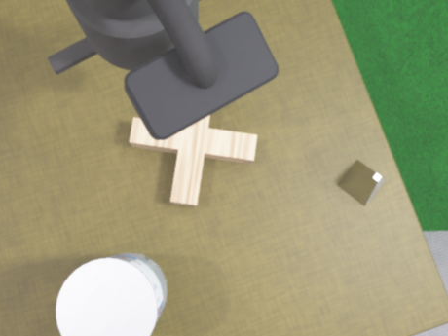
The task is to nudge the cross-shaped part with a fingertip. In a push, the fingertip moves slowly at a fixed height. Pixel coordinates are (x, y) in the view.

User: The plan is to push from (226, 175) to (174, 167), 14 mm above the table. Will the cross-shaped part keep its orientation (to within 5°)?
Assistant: No.

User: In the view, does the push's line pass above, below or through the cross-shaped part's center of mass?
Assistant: Below it

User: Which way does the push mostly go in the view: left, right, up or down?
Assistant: left
